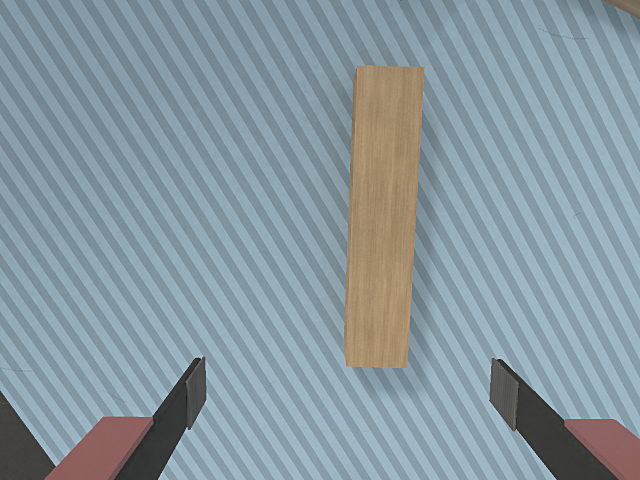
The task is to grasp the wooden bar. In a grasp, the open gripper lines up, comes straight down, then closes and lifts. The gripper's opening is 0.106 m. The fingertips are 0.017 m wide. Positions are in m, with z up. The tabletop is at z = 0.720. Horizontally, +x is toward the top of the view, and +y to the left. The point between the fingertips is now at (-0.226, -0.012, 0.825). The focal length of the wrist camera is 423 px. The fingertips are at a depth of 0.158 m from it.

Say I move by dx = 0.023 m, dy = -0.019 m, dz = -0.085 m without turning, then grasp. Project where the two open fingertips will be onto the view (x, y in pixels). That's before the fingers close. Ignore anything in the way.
(279, 271) and (466, 271)

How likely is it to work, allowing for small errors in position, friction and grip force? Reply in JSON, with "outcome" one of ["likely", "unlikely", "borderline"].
{"outcome": "likely"}

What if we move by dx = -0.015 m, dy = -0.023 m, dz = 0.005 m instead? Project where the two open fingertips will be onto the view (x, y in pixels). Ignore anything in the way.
(267, 423) and (558, 425)

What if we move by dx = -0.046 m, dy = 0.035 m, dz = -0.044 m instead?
(163, 426) and (379, 427)

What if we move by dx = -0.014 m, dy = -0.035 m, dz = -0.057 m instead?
(306, 353) and (514, 354)

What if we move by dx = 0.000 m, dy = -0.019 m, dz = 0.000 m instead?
(257, 378) and (542, 379)

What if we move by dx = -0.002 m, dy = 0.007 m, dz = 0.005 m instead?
(183, 390) and (475, 391)

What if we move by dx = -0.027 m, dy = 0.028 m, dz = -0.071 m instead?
(192, 365) and (385, 366)

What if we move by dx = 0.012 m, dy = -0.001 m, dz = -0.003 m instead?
(211, 343) and (492, 344)
